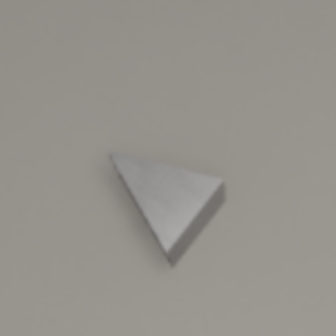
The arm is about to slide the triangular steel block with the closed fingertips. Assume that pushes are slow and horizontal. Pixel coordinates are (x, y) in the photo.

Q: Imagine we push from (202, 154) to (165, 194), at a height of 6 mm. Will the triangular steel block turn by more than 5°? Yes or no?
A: Yes
